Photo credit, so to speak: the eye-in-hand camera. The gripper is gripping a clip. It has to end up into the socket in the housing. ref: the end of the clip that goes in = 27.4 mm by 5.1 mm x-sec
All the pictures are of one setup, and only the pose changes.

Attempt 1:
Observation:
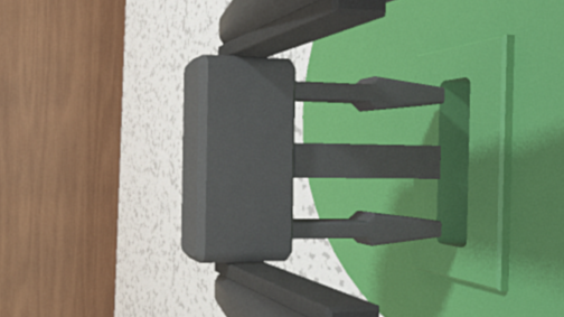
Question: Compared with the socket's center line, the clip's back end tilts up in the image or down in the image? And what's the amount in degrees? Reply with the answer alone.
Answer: 0 deg
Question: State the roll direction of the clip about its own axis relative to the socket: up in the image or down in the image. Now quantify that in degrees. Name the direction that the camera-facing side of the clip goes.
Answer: 0 deg
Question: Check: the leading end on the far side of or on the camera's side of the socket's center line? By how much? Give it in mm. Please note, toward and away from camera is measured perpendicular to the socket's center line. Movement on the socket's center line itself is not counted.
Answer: 0.0 mm
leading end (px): (430, 162)
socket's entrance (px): (452, 162)

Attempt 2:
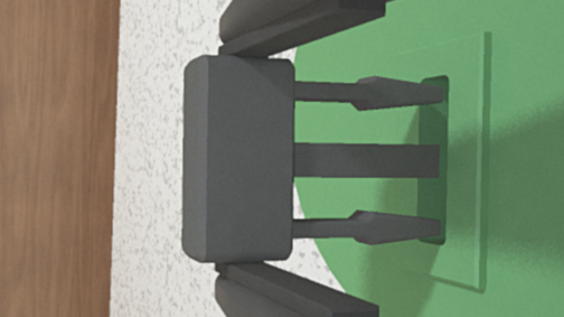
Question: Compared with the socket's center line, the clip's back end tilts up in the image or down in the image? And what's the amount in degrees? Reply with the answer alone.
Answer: 0 deg
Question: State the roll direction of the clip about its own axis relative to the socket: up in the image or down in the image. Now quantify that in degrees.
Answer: 0 deg
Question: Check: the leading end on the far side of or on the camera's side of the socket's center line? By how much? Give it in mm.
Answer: camera's side, 0.2 mm
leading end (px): (429, 161)
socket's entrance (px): (432, 160)

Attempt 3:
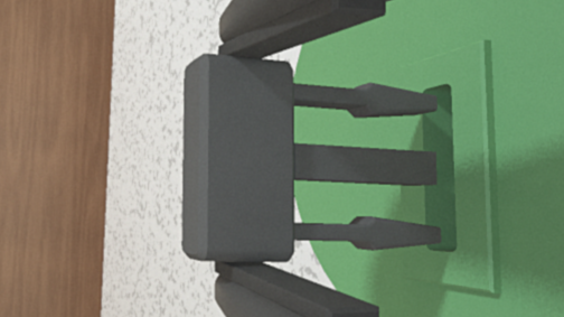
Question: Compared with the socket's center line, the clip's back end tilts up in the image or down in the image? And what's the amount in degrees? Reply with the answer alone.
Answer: 0 deg
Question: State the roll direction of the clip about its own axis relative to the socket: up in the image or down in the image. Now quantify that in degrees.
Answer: 0 deg
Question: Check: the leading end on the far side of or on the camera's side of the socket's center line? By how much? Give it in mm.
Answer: camera's side, 0.1 mm
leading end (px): (426, 169)
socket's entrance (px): (438, 167)

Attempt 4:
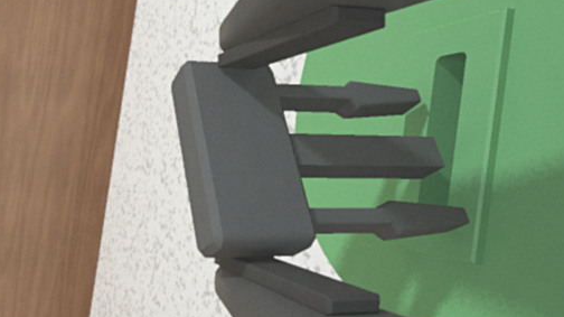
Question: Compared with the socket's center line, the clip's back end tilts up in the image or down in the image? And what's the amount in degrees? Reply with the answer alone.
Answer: down, 7 deg
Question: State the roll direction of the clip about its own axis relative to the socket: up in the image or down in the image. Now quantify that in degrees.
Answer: up, 26 deg
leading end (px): (430, 158)
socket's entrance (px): (440, 137)

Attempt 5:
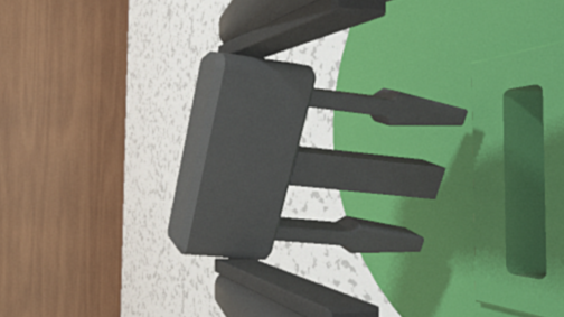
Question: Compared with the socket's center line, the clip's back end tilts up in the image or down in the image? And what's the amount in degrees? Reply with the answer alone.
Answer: up, 5 deg
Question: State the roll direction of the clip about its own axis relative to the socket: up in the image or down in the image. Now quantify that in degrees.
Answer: down, 18 deg
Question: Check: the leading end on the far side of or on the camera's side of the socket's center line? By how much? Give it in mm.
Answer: far side, 10.8 mm
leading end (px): (431, 179)
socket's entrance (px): (523, 181)

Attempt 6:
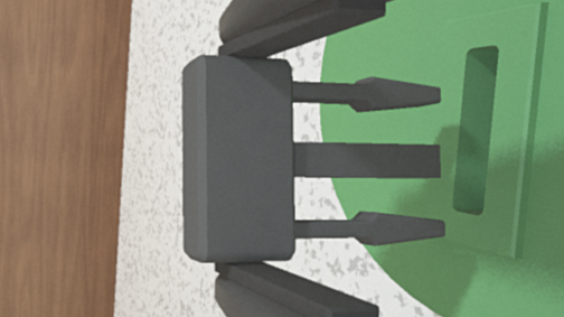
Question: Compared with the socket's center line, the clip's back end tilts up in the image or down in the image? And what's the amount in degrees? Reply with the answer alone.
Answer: 0 deg
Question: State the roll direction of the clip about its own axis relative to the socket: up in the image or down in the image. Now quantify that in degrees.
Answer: up, 8 deg
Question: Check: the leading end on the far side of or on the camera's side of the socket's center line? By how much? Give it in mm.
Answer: far side, 0.2 mm
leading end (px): (430, 162)
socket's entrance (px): (474, 131)
